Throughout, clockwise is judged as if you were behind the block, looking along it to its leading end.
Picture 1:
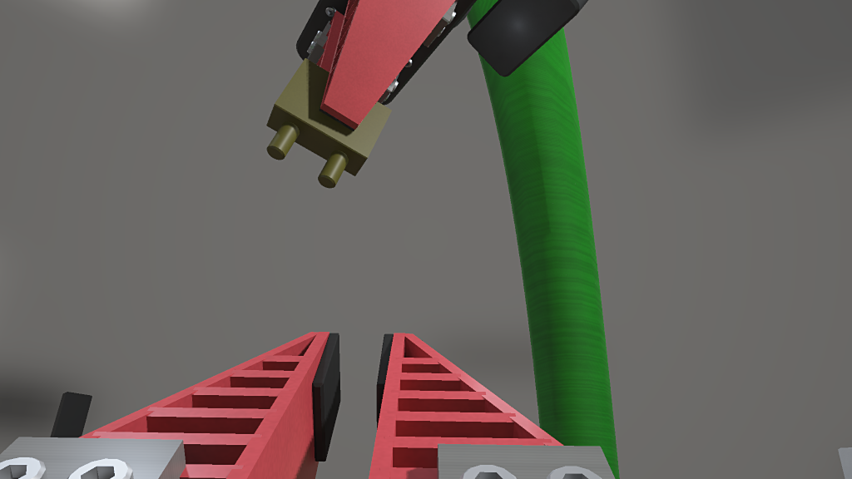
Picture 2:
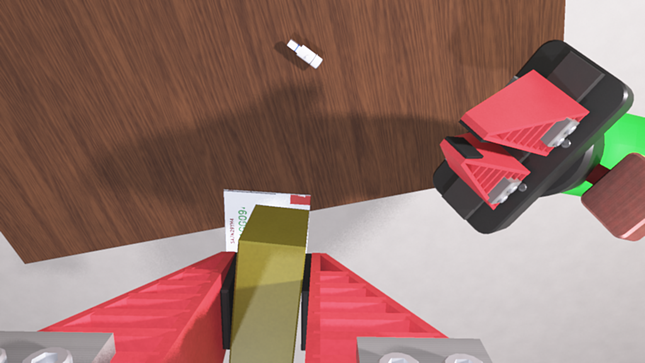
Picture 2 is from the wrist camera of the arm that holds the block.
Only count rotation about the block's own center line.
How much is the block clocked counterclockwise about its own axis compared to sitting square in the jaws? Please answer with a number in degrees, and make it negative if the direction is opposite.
-5
